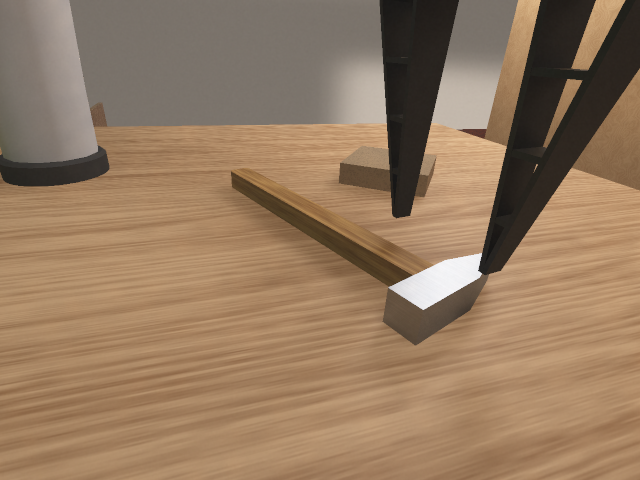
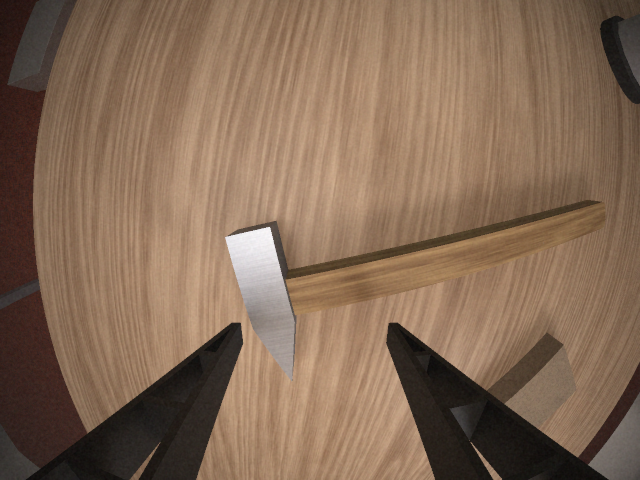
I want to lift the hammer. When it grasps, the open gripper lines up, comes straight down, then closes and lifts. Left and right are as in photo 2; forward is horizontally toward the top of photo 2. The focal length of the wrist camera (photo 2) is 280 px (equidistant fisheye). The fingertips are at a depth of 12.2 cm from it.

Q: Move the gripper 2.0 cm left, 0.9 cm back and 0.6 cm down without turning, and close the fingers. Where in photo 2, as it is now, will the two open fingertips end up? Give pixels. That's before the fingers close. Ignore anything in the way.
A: (209, 340) and (343, 344)

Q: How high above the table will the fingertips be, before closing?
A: 2.3 cm

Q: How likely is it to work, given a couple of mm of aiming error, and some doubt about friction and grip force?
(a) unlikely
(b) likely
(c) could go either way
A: a
